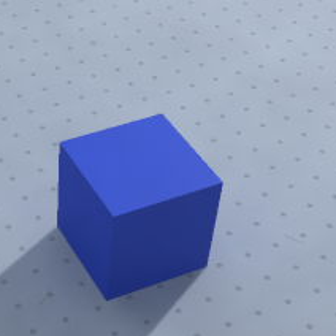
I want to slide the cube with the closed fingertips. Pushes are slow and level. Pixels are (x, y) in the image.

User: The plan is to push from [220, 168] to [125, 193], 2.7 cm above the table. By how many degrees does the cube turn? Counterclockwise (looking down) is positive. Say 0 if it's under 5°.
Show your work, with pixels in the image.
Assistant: In the image, it goes mostly left.
The center of mass is at [134, 205].
The push's line passes above the center of mass.
Pushing left, above the center of mass, turns it counterclockwise.
Answer: 29
